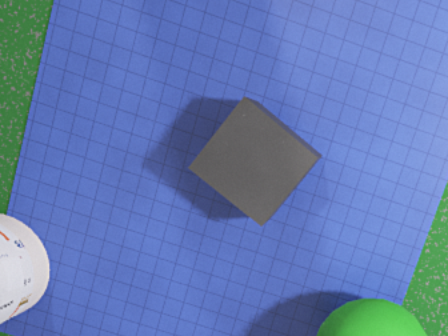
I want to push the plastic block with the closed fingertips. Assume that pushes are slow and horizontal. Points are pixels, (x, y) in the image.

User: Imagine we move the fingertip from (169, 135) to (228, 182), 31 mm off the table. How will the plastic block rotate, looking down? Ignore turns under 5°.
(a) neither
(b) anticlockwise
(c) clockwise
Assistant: b

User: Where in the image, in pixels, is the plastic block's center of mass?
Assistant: (259, 161)

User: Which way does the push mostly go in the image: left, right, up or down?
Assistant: right
